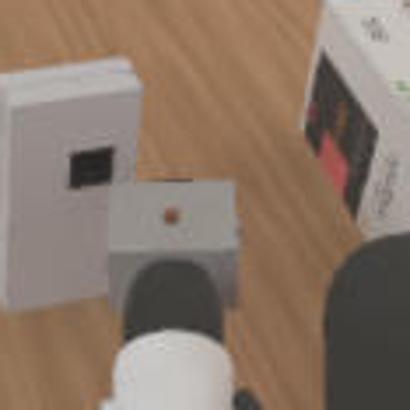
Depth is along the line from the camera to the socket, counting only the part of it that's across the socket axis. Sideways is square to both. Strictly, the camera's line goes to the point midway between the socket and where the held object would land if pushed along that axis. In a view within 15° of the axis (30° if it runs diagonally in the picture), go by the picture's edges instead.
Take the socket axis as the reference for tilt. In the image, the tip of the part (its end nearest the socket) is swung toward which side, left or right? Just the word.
right
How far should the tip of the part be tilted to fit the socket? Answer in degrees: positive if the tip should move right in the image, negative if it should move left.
-19°
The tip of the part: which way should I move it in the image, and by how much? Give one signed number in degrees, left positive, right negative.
19°
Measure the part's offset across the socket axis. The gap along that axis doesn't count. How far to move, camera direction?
7.5 mm toward the camera.
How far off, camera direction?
7.5 mm too far from the camera.
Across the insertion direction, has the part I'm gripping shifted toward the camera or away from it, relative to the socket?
It has shifted away from the camera.
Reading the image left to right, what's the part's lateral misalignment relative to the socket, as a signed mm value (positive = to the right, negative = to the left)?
+12.0 mm
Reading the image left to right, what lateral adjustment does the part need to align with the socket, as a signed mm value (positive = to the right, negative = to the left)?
-12.0 mm
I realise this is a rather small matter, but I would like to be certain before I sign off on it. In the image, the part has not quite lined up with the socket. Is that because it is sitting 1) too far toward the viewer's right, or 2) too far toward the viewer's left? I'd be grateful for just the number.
1
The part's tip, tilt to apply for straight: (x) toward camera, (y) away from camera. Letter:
x
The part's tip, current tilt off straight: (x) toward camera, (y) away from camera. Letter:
y
